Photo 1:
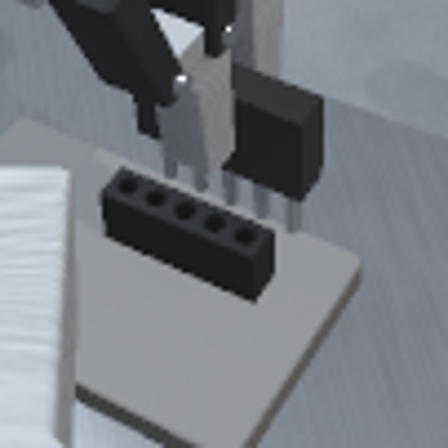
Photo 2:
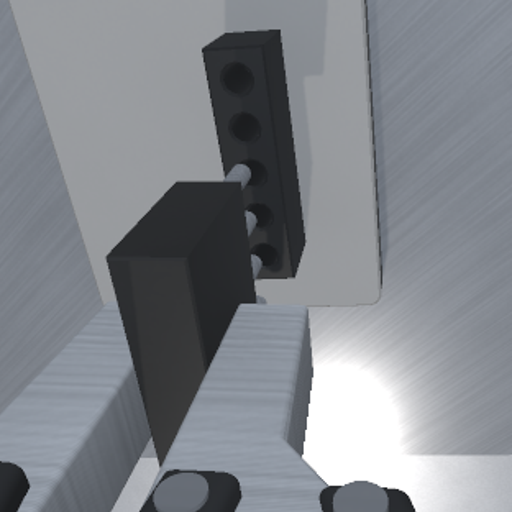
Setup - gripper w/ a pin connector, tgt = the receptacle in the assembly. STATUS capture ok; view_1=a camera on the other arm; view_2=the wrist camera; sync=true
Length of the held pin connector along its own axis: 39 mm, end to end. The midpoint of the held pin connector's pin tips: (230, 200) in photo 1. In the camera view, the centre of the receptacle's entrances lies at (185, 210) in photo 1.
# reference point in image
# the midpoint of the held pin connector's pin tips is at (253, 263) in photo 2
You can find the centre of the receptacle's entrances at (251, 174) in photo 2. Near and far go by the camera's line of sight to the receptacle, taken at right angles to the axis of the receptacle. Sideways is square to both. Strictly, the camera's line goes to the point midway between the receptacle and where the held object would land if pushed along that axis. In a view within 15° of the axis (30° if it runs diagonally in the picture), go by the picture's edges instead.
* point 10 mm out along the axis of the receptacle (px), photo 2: (239, 195)
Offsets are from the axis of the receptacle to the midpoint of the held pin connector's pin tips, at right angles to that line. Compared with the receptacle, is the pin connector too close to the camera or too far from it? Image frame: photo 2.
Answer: Too far
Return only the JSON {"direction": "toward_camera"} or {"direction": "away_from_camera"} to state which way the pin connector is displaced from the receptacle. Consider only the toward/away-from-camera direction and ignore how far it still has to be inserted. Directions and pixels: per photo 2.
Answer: {"direction": "away_from_camera"}
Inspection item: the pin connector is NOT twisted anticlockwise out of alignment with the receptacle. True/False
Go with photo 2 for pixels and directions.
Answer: True
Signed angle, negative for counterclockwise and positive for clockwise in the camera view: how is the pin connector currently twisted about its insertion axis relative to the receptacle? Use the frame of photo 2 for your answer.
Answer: 2°
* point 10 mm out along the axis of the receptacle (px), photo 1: (182, 181)
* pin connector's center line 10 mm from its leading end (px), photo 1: (229, 171)
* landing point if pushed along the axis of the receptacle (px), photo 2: (263, 238)
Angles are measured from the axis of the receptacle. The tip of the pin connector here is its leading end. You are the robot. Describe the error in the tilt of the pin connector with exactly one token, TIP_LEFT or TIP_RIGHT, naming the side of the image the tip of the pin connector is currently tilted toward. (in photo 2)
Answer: TIP_RIGHT
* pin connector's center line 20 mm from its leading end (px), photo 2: (221, 325)
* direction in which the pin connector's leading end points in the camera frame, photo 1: [0.12, 0.66, 0.74]
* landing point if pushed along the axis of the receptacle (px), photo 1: (231, 229)
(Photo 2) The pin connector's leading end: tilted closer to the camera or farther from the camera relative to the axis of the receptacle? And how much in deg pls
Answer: 1° closer
